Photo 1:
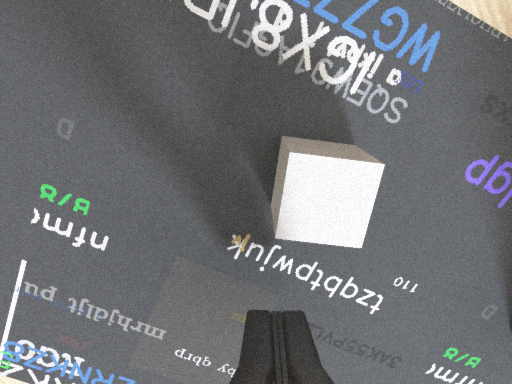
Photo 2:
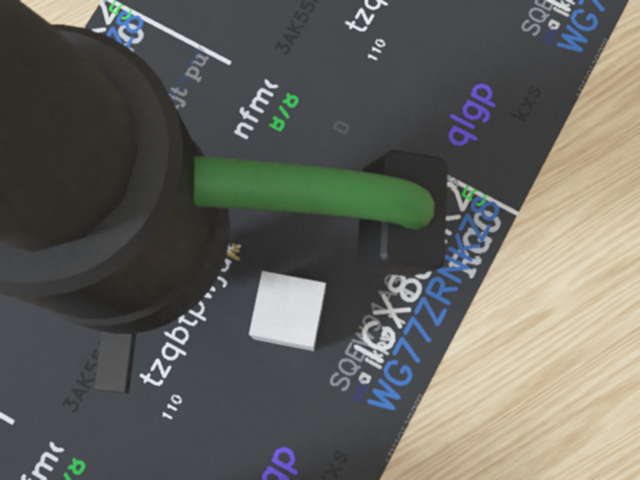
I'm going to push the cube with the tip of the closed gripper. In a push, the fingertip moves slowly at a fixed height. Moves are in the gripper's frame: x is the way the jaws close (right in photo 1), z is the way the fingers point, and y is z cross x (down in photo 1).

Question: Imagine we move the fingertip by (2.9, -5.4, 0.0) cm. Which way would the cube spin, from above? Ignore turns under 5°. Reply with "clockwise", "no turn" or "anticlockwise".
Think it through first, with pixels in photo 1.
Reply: The push goes from (275, 320) to (365, 197).
In photo 1, it goes mostly up.
The center of mass is at (318, 187). Projected to the push's height, it's at (322, 194).
The push's line passes right of the center of mass.
Pushing up, right of the center of mass, turns it counterclockwise.
Answer: anticlockwise

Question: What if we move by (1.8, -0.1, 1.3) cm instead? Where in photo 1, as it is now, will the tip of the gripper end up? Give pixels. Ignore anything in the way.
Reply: (313, 297)

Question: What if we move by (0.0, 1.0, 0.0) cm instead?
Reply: (274, 339)

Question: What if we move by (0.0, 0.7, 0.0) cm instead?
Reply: (275, 334)
